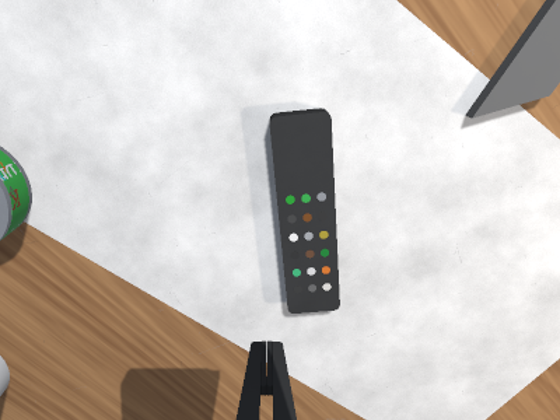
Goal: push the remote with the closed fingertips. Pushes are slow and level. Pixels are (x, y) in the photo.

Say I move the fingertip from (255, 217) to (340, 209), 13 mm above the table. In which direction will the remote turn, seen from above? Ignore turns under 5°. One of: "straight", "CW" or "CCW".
CW
